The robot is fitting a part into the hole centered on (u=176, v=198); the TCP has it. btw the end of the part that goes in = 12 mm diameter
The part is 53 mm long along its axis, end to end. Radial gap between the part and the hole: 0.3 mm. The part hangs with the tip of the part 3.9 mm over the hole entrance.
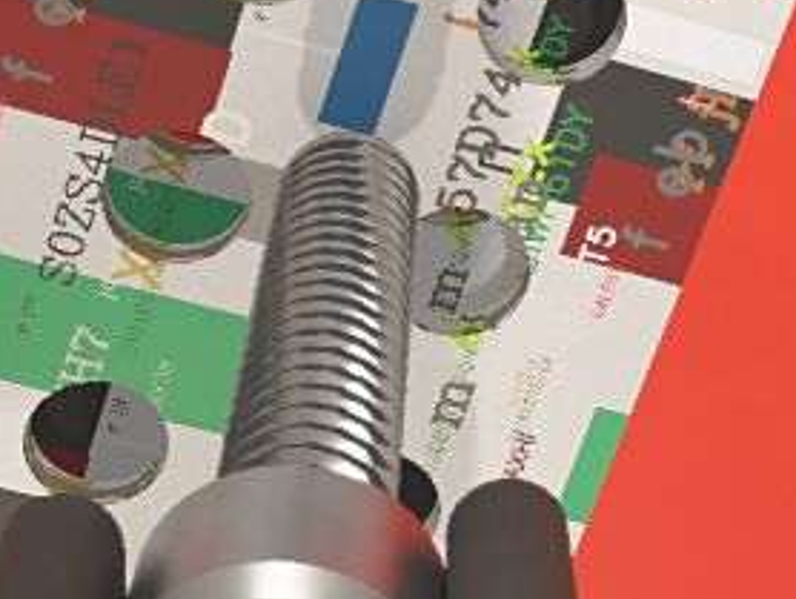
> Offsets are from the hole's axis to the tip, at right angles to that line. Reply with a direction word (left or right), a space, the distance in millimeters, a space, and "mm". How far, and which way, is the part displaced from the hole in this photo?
right 14 mm
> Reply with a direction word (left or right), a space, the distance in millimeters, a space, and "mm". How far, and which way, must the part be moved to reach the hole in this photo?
left 14 mm
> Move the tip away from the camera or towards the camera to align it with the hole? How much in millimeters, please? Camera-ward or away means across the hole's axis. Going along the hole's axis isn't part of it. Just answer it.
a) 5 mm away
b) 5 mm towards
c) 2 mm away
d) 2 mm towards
a
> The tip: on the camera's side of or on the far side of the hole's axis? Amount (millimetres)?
Camera's side, 5 mm
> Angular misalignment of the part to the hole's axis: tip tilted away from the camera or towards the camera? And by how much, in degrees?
Towards, 0.5°
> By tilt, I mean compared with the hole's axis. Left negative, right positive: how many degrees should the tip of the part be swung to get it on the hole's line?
-2.6°
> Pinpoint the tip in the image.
(349, 192)
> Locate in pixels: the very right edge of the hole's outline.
(251, 206)
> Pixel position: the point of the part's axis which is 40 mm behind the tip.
(299, 543)
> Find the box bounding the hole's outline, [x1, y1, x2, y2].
[101, 130, 251, 263]
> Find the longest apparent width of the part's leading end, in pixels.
139 px
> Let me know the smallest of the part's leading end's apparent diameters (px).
124 px
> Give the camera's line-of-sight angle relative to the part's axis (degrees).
31.2°
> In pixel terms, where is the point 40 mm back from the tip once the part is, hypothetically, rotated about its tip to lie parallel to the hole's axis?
(329, 542)
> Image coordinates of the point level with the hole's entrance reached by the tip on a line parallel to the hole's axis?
(350, 167)
